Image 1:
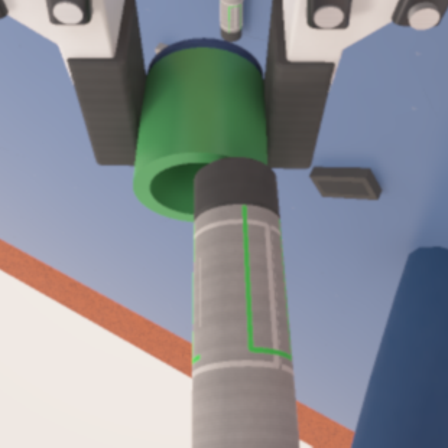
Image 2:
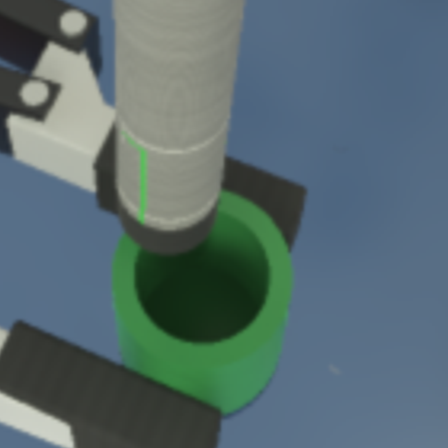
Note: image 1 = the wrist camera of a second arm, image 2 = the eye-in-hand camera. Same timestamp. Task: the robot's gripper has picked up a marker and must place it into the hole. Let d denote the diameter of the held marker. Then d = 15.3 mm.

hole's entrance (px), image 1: (200, 190)
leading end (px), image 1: (235, 176)
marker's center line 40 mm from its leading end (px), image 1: (244, 413)
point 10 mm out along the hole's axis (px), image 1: (198, 236)
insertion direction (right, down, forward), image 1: [0.02, -0.77, 0.63]
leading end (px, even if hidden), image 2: (167, 208)
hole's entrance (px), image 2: (202, 274)
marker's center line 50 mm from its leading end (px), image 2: (176, 40)
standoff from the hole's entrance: 0.17 cm
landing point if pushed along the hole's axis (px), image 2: (167, 212)
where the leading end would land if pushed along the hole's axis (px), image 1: (235, 168)
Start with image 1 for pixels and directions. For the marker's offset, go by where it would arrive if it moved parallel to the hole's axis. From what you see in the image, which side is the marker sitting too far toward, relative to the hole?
The right
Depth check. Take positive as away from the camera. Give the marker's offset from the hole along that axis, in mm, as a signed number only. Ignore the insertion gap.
-8.6
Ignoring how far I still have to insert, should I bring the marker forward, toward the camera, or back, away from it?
I should bring it back.
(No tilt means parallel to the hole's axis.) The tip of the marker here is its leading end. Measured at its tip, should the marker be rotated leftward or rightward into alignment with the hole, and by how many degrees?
Rightward, 2°
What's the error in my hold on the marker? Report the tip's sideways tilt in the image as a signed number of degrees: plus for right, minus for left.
-2°
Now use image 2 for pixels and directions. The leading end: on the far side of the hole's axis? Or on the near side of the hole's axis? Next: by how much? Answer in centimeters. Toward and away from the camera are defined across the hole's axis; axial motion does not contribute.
far side, 0.95 cm
